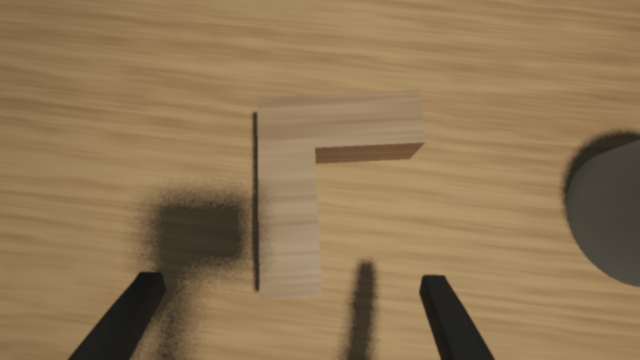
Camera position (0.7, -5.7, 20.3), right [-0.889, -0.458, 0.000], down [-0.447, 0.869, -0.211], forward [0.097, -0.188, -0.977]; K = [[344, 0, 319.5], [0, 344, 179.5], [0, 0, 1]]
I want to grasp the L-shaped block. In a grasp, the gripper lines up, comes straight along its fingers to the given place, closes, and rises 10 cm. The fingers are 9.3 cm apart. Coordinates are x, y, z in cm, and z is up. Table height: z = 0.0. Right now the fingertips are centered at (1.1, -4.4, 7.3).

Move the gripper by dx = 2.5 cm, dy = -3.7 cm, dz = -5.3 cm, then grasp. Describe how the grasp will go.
It's held firmly, and lifts cleanly.

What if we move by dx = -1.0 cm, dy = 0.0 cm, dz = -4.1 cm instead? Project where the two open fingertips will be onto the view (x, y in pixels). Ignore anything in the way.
(219, 284) and (414, 286)

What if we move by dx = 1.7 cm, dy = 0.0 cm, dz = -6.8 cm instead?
(192, 257) and (357, 259)

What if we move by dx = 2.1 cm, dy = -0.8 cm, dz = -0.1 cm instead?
(128, 235) and (375, 238)

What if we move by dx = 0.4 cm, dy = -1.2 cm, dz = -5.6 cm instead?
(217, 249) and (392, 251)

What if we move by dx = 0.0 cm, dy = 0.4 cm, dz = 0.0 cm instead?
(159, 290) and (415, 293)
